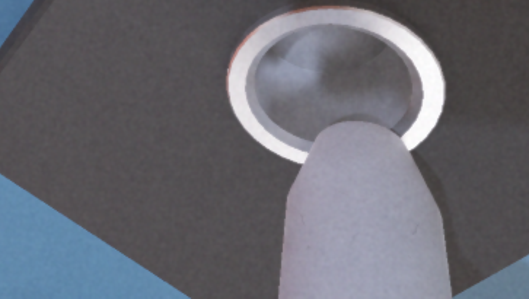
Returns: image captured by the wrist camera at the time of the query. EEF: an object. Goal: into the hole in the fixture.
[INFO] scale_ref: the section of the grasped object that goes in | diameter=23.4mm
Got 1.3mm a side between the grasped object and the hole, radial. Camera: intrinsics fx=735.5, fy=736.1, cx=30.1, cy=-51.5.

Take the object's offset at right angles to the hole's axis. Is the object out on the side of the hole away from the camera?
Yes
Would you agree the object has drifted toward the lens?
No
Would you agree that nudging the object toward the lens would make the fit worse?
No
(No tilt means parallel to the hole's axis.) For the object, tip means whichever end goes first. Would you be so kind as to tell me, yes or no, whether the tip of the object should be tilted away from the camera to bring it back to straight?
Yes
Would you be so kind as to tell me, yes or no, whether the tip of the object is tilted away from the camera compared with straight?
No
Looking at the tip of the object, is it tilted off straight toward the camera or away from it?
Toward
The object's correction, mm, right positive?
-4 mm
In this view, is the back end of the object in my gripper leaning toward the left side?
Yes
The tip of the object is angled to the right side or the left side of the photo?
It is angled to the right side.
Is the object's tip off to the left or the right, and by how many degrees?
The right, 4°
